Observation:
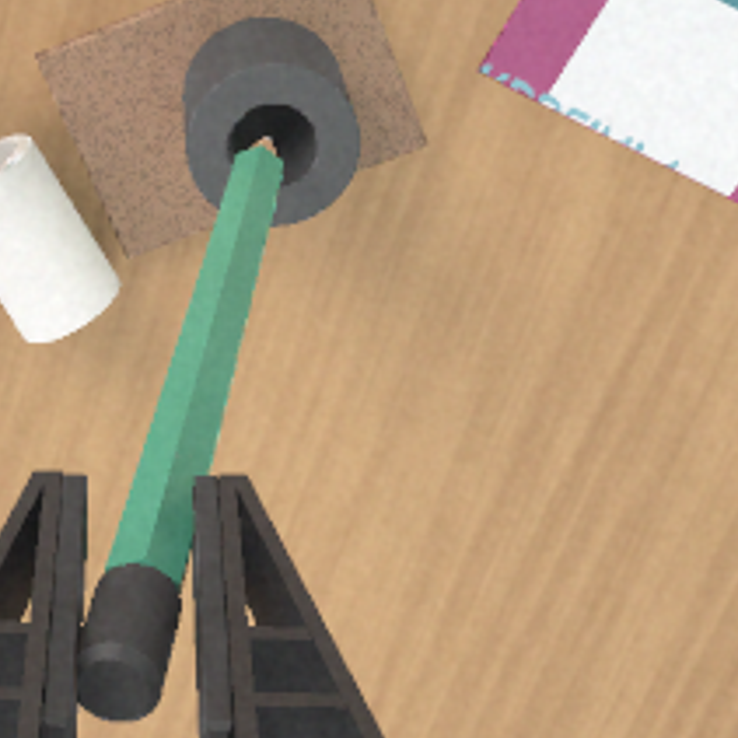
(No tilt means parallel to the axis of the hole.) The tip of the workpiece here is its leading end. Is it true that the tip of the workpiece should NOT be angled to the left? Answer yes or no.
no
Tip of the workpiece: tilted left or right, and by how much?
Right by 8.5°
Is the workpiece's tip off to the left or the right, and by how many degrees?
The right, 8.5°
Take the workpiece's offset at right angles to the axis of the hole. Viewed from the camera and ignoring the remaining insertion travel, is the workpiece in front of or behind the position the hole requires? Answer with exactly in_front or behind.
in_front
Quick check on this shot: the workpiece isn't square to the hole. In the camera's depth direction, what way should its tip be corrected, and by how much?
Toward the camera, 2.3°
